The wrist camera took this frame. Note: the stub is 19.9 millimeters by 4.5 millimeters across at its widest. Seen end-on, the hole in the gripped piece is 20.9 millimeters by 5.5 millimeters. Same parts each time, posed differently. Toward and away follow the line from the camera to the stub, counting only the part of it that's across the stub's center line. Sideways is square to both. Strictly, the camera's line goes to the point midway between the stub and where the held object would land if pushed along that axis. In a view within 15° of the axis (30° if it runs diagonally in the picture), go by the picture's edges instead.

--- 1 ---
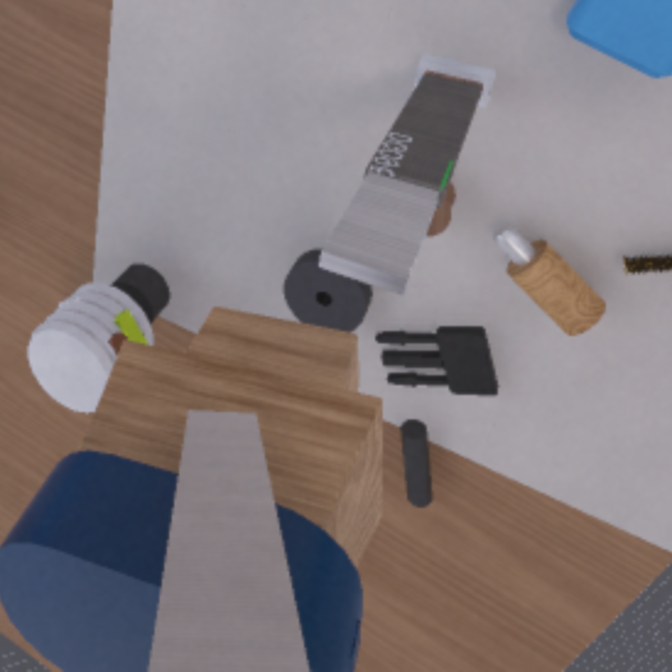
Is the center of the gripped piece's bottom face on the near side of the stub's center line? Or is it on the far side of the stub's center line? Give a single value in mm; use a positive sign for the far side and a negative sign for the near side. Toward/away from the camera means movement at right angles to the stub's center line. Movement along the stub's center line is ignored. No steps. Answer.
3.1
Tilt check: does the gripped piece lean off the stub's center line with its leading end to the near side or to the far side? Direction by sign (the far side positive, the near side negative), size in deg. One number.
-2
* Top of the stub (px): [361, 273]
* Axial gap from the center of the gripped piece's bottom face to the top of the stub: 28.3 mm

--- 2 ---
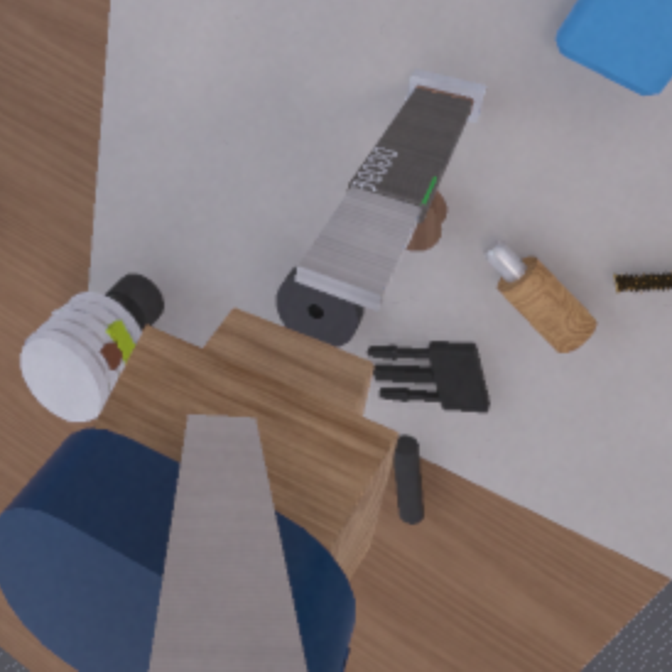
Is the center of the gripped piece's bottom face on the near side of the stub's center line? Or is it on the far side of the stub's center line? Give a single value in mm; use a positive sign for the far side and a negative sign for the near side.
0.0
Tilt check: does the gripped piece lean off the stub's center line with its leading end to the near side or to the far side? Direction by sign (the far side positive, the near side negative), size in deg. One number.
0
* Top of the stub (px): [337, 288]
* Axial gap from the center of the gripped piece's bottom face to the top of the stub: 25.3 mm

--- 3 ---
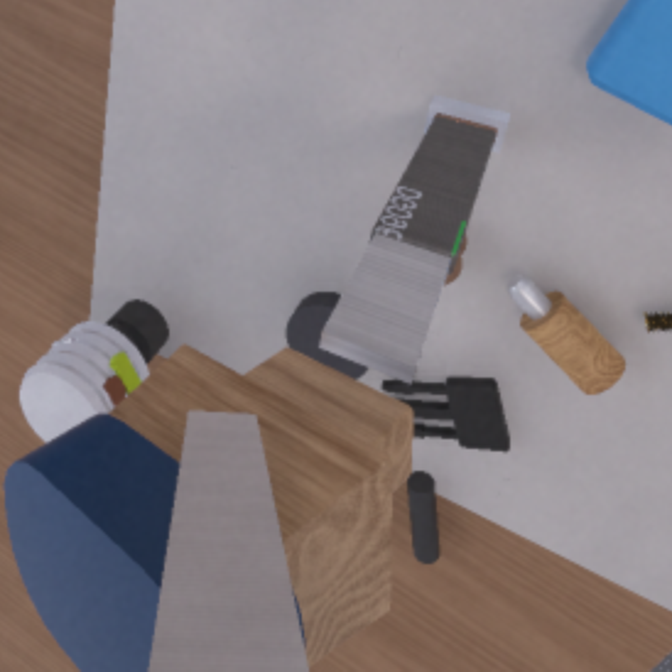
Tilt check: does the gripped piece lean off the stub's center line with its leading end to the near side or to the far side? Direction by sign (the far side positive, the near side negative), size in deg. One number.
0
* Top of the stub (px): [365, 357]
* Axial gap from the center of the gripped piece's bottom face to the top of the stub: 14.5 mm

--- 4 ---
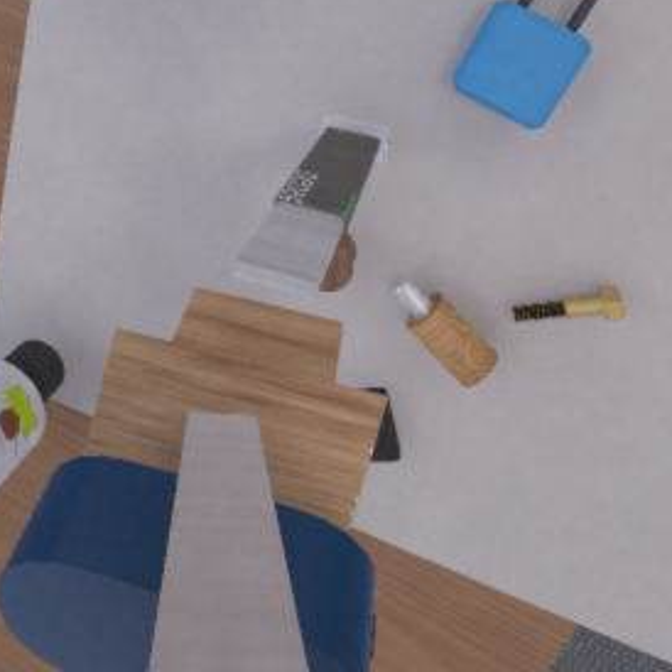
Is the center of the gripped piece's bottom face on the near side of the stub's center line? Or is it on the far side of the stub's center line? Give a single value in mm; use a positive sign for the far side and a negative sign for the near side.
-3.9
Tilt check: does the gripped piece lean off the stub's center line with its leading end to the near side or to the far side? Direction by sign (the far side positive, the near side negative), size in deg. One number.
-14
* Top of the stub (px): [274, 280]
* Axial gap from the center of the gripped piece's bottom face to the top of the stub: 25.2 mm

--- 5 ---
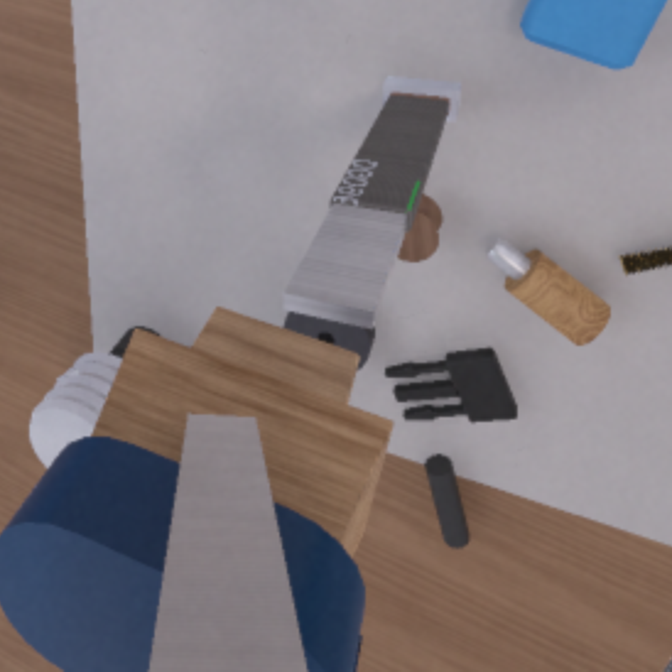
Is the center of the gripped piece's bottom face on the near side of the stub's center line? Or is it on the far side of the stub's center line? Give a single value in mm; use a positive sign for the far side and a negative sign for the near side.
1.5
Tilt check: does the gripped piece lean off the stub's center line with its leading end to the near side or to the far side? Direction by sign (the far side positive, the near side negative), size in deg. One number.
1
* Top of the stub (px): [327, 310]
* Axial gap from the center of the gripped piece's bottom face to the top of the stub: 16.6 mm

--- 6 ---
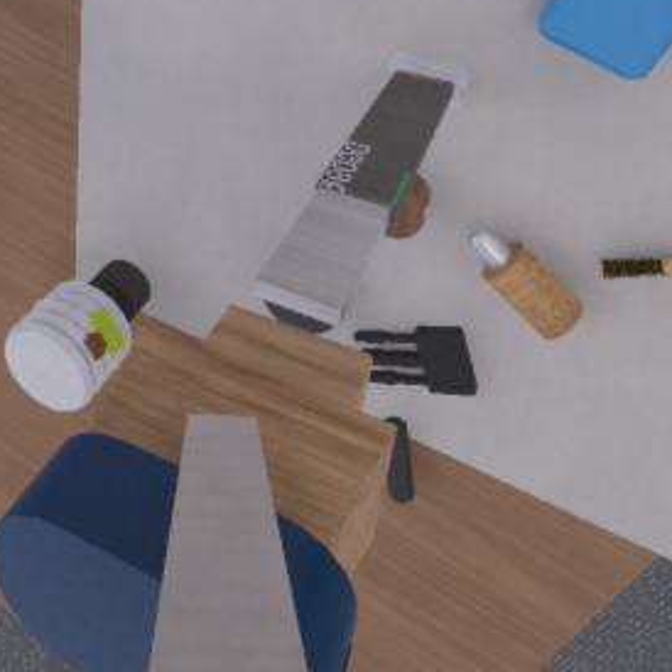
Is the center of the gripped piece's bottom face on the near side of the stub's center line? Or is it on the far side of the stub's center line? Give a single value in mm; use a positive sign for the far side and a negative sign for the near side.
-2.6
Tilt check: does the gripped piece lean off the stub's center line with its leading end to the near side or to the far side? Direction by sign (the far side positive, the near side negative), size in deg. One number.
2
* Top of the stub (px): [296, 303]
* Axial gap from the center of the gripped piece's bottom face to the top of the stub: 14.7 mm

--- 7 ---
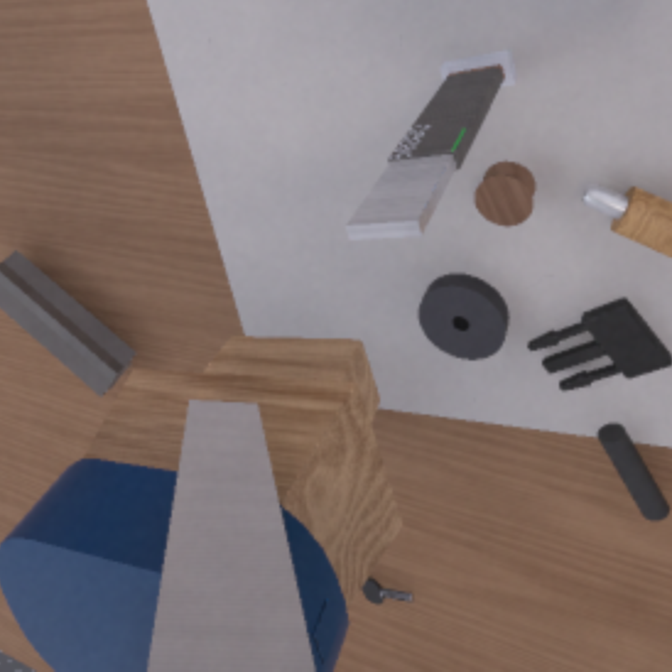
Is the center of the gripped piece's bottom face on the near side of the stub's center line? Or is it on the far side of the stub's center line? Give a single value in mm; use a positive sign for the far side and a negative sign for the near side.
0.0
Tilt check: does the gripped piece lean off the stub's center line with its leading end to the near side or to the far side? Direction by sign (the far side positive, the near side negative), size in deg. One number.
0
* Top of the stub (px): [382, 230]
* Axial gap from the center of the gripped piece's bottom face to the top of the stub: 54.1 mm

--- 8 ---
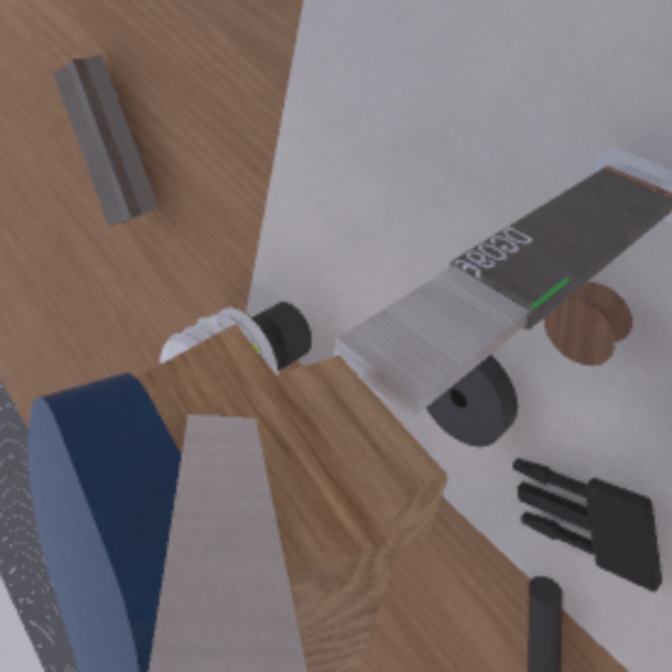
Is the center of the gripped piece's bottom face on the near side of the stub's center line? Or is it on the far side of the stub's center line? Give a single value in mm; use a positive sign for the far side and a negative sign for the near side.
-2.6
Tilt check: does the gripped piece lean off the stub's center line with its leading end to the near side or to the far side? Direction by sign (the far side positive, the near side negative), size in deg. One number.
-2
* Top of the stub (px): [373, 376]
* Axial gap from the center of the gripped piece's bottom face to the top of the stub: 8.8 mm
